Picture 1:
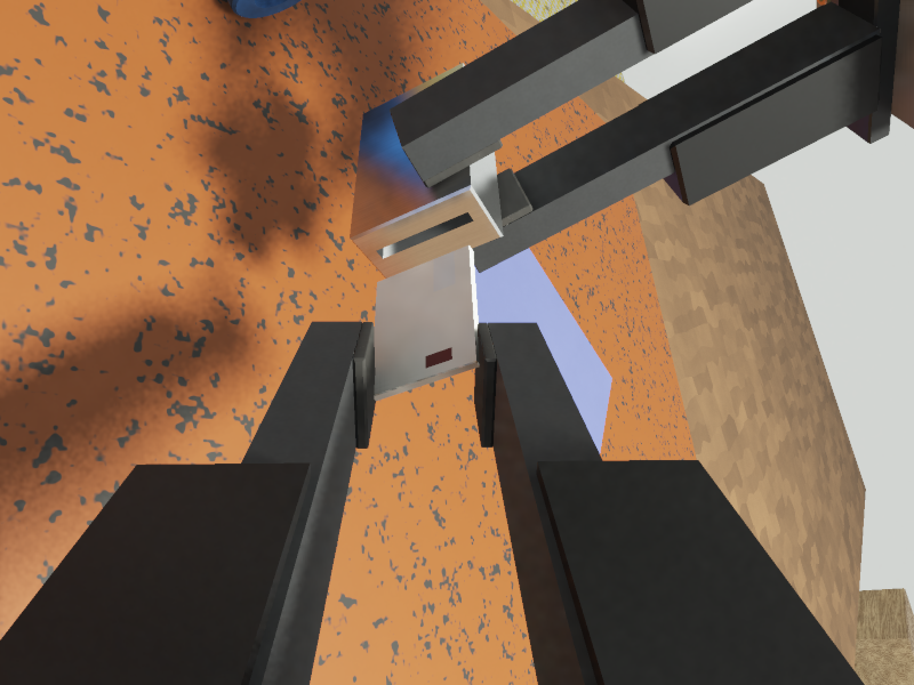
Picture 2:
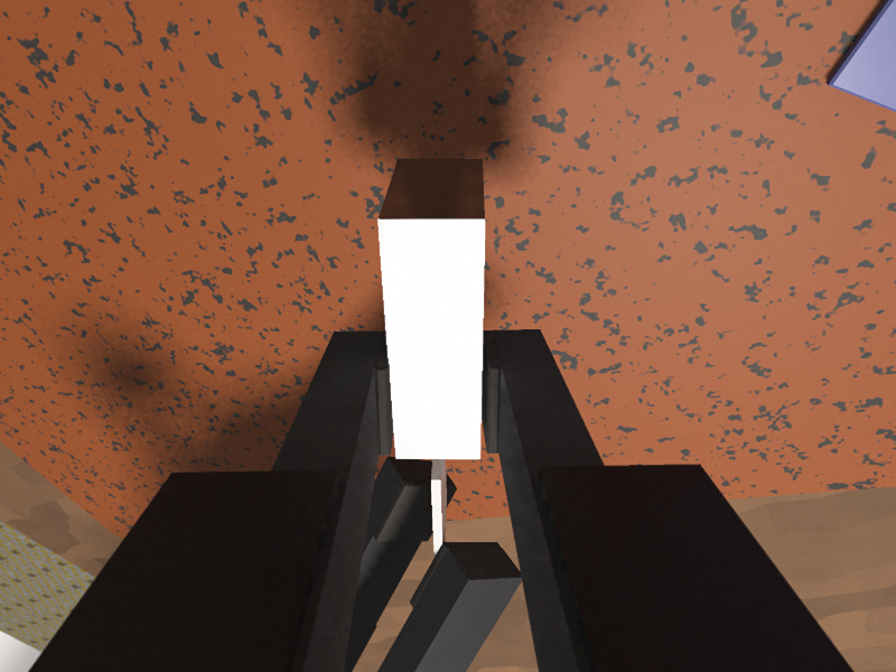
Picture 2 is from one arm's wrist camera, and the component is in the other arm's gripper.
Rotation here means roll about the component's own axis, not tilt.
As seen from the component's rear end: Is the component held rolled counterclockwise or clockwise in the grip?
counterclockwise
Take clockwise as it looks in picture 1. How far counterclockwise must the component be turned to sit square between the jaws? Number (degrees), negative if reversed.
-30
